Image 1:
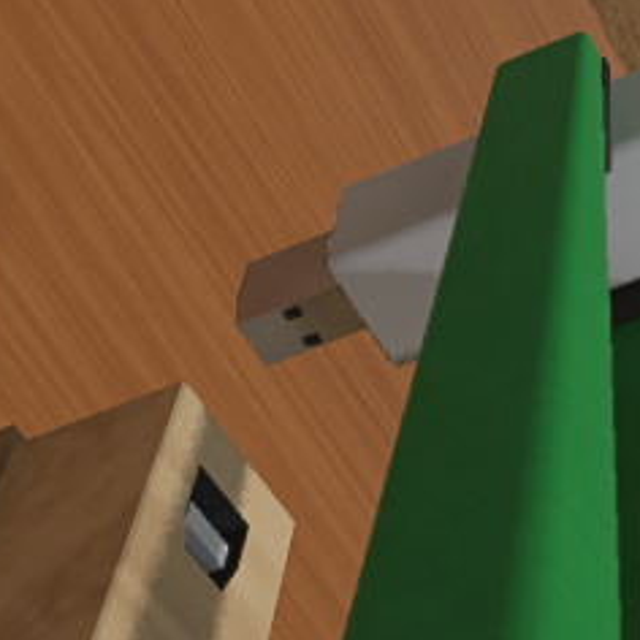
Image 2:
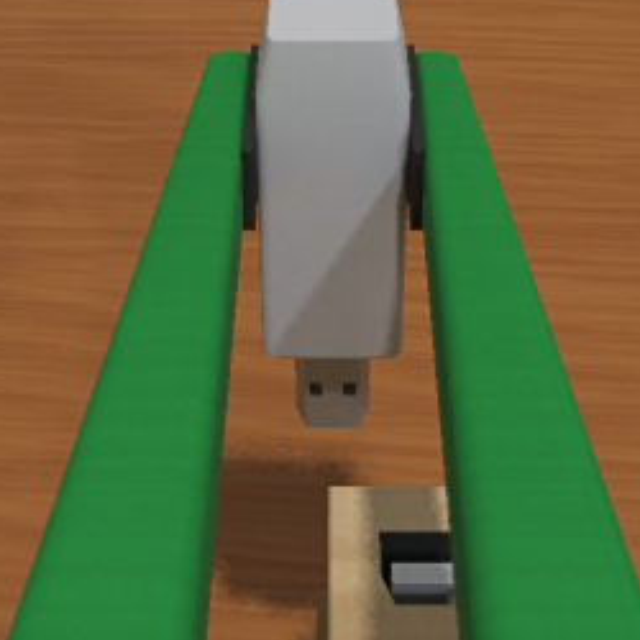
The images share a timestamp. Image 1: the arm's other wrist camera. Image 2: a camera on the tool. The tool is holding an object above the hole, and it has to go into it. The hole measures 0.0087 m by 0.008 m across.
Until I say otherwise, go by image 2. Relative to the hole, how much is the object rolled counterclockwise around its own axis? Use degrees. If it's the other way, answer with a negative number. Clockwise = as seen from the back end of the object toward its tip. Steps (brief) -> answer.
Across its tip, its midline runs from (295, 401) to (369, 401)
Matched to the hole, that would run from (295, 401) to (369, 401)
So it's rolled about 0°
So: 0
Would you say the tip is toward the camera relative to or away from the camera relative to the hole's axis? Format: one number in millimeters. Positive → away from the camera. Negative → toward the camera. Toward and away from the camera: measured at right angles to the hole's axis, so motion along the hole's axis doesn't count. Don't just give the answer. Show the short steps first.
Image 2: tip at (332, 401), hole at (424, 567)
Image 1: tip at (258, 319), hole at (214, 531)
Let g be the gap along the axis, d the offset away from image 2's camera, and s the offset to the right in image 2
s ≈ -9.8 mm
In image 2 it looks 15.0 mm out along the axis: 0.6 g + 0.8 d + 0.04 s = 15.0
In image 1 it looks 8.0 mm out along the axis: 0.85 g + 0.41 d + 0.33 s = 8.0
Solving: g = 6.2 mm, d = 14.6 mm
So: 14.6
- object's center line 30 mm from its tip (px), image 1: (537, 211)
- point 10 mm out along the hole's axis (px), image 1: (311, 497)
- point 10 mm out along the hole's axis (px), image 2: (426, 497)
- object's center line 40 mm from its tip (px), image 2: (332, 96)
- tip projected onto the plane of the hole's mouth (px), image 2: (332, 443)
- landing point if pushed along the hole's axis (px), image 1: (202, 340)
